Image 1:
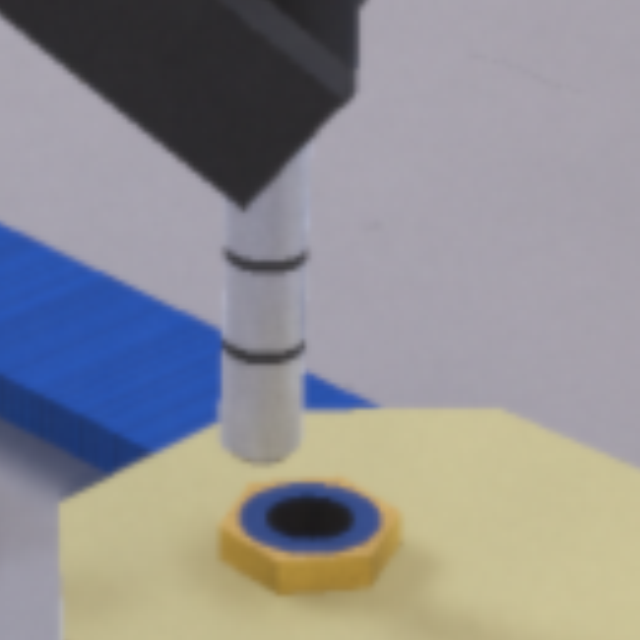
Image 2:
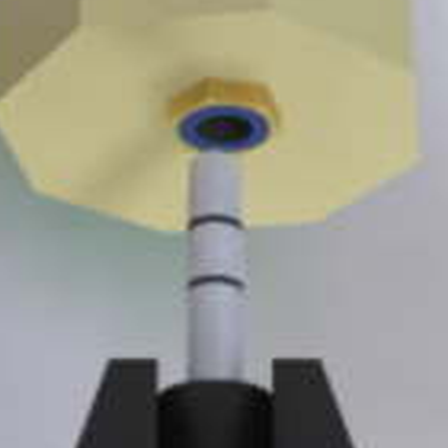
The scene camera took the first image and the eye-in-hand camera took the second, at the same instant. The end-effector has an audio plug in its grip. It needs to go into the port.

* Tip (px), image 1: (260, 450)
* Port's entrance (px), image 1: (310, 518)
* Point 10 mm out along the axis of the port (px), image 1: (312, 403)
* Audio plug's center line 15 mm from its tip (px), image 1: (265, 272)
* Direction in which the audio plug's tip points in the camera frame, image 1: [-0.03, 0.77, 0.64]
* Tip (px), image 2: (215, 158)
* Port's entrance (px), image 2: (224, 129)
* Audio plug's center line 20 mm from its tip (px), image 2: (215, 315)
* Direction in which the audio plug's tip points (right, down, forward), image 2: [0.00, -0.93, 0.37]
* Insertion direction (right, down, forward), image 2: [0.00, -0.92, 0.38]
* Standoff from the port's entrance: 6.2 mm
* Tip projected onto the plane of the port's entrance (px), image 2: (215, 112)
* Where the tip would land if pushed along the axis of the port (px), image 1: (259, 522)
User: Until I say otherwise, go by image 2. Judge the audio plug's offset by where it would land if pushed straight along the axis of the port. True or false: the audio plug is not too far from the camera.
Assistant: True
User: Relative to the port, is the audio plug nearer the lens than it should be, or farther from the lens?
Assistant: Nearer
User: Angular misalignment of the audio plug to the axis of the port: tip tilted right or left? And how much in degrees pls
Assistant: 0°
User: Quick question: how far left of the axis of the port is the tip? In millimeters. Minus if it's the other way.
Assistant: 1.1
